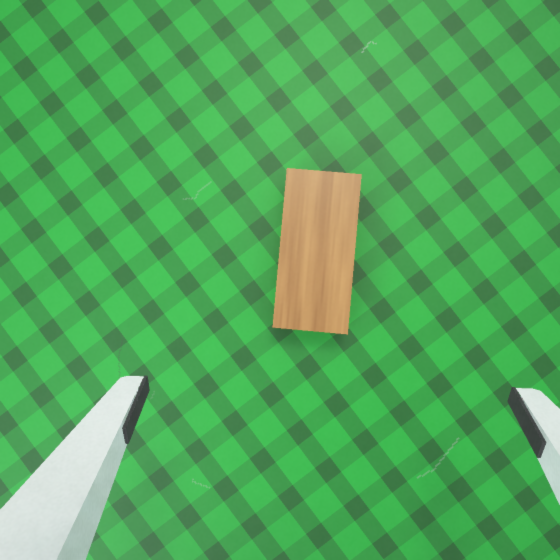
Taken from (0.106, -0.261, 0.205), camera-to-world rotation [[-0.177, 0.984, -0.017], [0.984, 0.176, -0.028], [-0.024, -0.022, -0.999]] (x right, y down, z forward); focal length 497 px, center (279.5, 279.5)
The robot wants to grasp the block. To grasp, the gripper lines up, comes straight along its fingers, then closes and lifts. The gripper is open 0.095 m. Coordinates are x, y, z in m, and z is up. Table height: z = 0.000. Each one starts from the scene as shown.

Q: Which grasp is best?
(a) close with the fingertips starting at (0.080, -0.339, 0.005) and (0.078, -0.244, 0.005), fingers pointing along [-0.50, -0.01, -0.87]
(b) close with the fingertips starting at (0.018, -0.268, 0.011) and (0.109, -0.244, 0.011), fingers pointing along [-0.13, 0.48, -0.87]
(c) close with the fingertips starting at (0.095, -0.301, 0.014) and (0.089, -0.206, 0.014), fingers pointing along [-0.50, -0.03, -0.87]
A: (c)
